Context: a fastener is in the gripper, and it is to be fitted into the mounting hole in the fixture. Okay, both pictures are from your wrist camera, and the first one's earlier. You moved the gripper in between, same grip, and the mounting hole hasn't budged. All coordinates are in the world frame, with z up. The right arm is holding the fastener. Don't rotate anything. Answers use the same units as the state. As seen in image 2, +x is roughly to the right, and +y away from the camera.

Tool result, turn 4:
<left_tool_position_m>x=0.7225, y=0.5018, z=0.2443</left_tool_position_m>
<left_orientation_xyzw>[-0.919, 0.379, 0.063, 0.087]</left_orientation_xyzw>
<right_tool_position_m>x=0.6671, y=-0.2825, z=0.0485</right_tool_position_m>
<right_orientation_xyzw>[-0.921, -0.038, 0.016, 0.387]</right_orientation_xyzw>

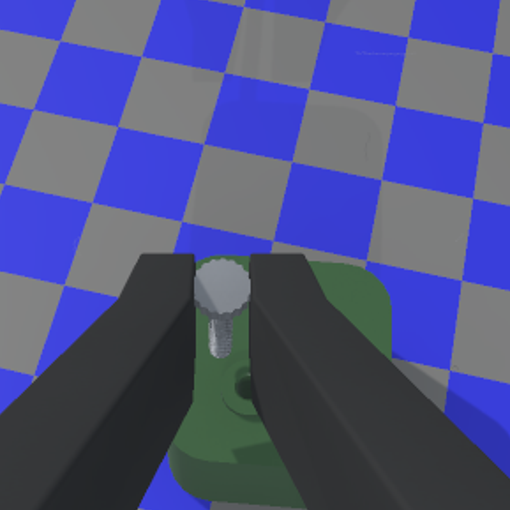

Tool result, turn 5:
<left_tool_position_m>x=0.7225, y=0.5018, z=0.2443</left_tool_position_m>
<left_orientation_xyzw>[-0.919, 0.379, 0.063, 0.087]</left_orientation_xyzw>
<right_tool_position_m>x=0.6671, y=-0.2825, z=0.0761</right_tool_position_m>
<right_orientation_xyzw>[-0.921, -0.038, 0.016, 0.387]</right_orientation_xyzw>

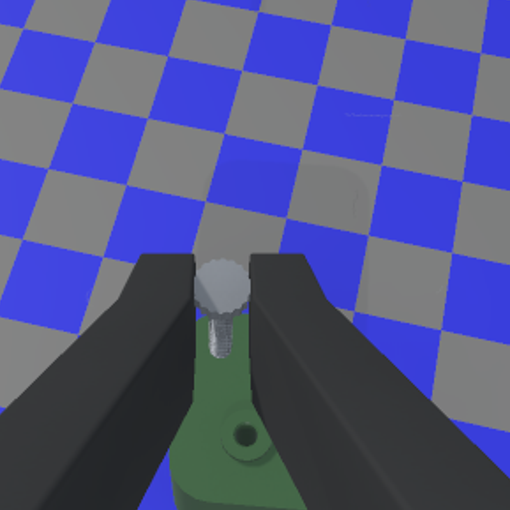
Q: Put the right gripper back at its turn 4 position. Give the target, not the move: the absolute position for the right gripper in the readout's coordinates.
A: x=0.6671, y=-0.2825, z=0.0485

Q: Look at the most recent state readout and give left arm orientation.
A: [-0.919, 0.379, 0.063, 0.087]

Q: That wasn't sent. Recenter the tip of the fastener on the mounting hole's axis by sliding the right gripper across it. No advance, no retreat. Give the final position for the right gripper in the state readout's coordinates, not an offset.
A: x=0.6727, y=-0.2875, z=0.0761
